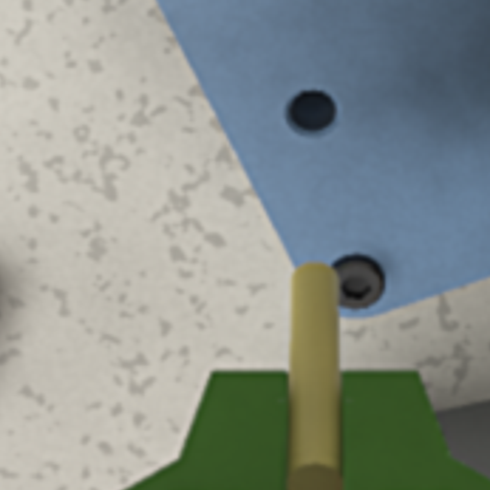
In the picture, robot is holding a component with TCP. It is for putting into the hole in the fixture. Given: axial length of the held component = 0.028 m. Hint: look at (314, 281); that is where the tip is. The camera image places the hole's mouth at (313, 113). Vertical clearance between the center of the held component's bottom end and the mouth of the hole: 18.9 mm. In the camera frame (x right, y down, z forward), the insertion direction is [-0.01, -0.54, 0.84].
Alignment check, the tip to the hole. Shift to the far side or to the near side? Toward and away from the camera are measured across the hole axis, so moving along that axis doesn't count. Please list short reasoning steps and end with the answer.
Tip at (314, 281), hole at (313, 113)
Gap along the axis ≈ 18.9 mm
Pushed straight in, it lands at (314, 177)
Its miss has a component of 64.1 px to the far side
Scale that way ≈ 8.6 px/mm
Offset = 64.1 / 8.6 = 7.5 mm
Answer: Near side
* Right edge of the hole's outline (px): (336, 113)
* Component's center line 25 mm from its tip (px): (315, 458)
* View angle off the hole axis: 29°
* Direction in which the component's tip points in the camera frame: [-0.01, -0.54, 0.84]
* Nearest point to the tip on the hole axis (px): (313, 213)
